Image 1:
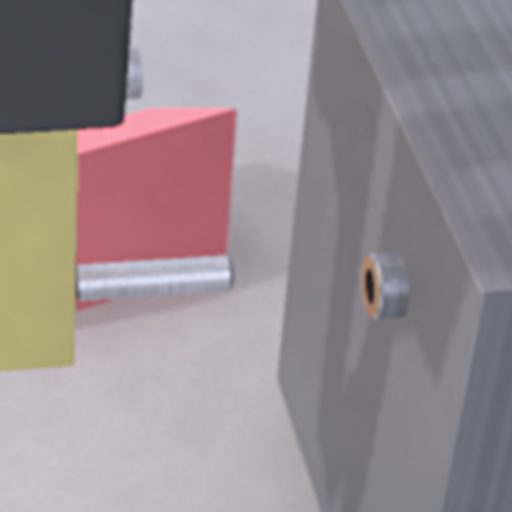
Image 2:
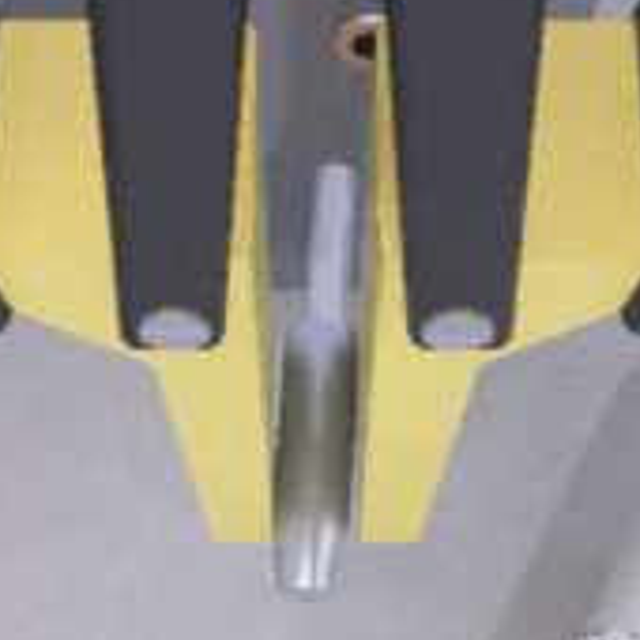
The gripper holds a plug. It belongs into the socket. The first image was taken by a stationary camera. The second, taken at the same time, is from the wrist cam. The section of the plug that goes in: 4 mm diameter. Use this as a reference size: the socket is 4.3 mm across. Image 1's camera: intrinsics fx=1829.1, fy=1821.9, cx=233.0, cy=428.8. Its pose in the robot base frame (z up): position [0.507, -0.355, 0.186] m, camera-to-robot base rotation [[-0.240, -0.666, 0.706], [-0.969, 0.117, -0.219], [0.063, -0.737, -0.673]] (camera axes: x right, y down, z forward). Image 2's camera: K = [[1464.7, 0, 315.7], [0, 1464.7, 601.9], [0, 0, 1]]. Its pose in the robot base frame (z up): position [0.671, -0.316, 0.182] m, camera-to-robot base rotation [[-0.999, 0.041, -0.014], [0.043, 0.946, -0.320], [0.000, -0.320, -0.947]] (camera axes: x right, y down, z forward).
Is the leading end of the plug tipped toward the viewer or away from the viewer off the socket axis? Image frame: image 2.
Toward

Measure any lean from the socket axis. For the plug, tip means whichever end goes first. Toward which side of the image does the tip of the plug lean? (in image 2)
Right

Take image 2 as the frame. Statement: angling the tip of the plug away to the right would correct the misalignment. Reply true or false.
false

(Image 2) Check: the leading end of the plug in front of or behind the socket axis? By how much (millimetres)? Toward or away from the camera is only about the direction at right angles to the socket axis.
In front, 0.6 mm

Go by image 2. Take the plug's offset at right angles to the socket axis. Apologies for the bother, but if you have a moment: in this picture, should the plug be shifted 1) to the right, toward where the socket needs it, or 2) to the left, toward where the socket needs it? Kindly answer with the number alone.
1

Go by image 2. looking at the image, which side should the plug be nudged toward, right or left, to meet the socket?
right
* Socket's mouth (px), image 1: [370, 286]
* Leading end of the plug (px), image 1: [232, 273]
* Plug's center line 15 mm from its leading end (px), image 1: [100, 281]
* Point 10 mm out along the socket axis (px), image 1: [284, 293]
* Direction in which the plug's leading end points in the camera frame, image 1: [0.99, -0.07, 0.11]
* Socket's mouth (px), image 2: [371, 45]
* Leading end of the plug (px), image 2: [335, 170]
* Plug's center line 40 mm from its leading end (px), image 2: [306, 557]
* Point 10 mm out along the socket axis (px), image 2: [373, 128]
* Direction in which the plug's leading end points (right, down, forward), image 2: [0.07, -0.96, 0.28]
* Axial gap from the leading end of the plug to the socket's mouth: 15.2 mm
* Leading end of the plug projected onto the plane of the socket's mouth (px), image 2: [335, 42]
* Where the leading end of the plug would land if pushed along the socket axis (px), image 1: [362, 263]

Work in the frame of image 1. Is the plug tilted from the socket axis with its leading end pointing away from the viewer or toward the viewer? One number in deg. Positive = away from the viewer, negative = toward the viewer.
-5
